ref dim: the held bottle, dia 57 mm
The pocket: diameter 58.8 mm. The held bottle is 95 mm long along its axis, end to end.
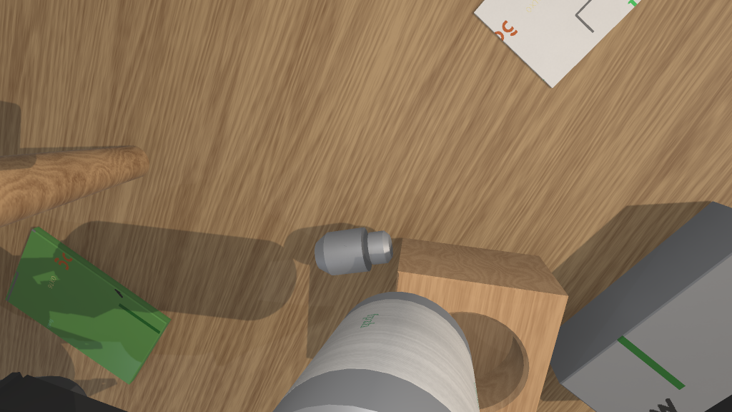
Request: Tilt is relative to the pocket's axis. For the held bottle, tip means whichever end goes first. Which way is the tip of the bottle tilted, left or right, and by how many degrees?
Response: Right, 3 degrees
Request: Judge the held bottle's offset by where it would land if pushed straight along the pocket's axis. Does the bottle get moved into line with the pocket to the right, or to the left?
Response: right
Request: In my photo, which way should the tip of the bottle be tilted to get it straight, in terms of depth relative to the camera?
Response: Toward the camera
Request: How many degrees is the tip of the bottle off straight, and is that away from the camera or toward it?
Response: 13°, away from the camera
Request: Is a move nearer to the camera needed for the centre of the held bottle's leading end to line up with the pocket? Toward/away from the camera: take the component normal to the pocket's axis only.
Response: No
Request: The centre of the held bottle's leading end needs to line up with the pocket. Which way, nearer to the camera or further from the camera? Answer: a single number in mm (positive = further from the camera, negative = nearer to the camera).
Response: 28.2
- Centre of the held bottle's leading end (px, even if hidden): [400, 357]
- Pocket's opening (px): [463, 366]
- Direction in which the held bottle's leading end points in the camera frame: [0.22, -0.05, 0.97]
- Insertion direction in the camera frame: [0.15, -0.28, 0.95]
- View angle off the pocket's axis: 40 degrees
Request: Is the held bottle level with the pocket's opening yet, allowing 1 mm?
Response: No
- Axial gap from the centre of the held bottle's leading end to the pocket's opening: 29.9 mm
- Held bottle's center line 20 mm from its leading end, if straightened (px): [397, 394]
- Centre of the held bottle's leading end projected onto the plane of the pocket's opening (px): [404, 316]
